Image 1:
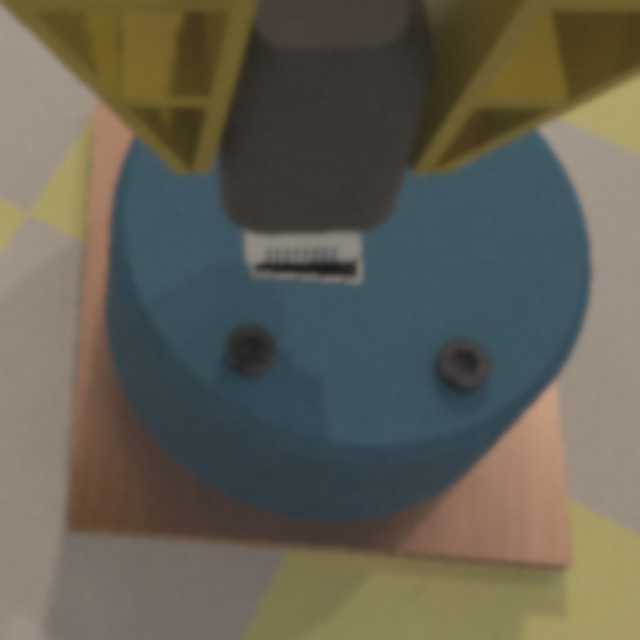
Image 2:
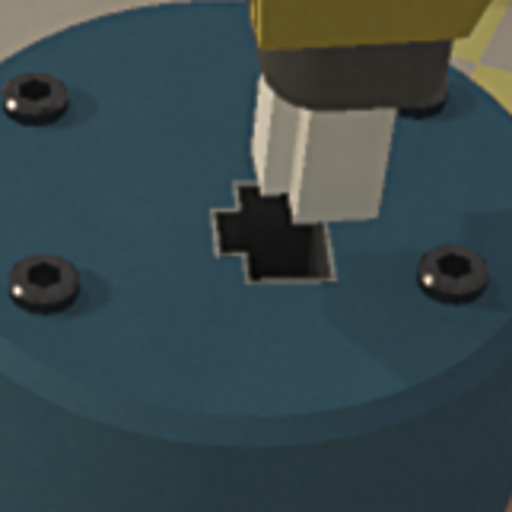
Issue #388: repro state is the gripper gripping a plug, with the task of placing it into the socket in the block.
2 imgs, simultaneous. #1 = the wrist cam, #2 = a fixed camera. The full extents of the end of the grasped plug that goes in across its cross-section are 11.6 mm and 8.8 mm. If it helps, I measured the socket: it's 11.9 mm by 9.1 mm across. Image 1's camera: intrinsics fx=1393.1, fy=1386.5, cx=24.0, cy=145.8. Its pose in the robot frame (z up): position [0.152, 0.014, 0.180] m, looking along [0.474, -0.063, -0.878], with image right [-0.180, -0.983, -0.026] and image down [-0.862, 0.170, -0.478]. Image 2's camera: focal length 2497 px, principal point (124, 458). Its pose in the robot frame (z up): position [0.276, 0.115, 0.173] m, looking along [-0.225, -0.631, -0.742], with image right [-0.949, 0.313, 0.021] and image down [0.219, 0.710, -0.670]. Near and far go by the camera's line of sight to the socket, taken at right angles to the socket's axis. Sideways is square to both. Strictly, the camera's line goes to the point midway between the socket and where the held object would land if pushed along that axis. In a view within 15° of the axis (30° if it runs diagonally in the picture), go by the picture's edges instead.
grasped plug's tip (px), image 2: (323, 170)
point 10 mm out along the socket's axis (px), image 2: (292, 140)
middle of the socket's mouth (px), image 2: (283, 231)
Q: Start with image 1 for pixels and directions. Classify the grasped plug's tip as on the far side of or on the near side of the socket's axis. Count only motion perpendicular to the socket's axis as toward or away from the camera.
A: near side
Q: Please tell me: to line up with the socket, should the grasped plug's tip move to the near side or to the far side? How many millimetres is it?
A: far side, 3.0 mm
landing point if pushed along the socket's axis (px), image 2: (315, 248)
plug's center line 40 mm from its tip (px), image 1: (323, 40)
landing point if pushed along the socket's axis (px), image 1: (286, 266)
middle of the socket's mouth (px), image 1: (305, 248)
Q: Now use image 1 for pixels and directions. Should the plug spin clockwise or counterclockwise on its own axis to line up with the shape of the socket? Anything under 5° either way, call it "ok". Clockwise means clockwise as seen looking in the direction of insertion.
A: ok
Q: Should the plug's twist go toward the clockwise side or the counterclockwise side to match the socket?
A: clockwise
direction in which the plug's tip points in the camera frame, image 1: [0.12, 0.47, 0.87]
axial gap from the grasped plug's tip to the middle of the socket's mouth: 8.7 mm
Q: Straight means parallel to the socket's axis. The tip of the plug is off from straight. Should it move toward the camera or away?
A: toward
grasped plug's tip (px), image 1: (297, 235)
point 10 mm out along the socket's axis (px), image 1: (319, 211)
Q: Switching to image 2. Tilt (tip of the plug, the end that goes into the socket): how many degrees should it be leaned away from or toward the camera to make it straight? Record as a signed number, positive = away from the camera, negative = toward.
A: -5°
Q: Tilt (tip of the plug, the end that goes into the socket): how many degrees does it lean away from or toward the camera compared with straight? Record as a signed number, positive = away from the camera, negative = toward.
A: 5°
